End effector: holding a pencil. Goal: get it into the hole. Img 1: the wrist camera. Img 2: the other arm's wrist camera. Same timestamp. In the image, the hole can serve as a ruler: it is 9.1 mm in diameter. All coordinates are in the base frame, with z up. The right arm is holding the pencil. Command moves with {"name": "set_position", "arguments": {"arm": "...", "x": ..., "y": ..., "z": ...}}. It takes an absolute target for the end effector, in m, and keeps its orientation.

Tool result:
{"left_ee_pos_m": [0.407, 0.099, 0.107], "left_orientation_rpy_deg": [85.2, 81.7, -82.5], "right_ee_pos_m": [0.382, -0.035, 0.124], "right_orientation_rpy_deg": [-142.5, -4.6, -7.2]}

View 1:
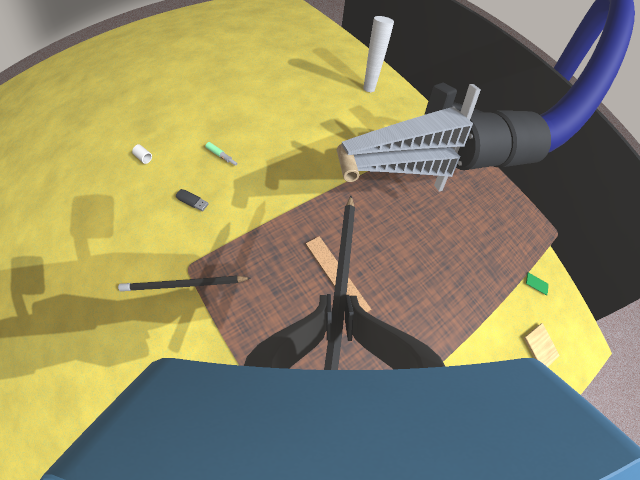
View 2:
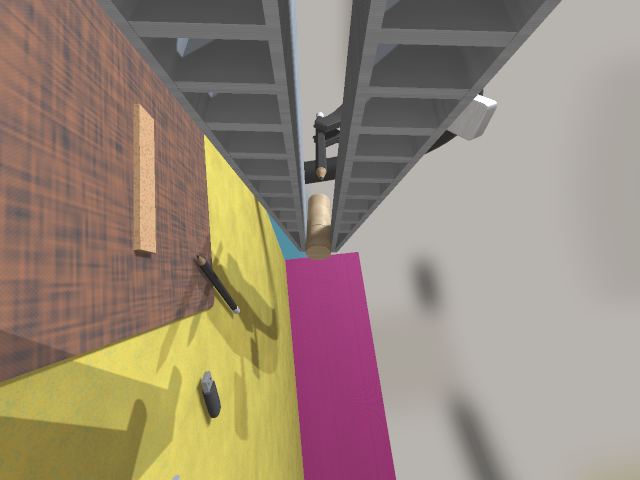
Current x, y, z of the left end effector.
[0.407, 0.099, 0.107]
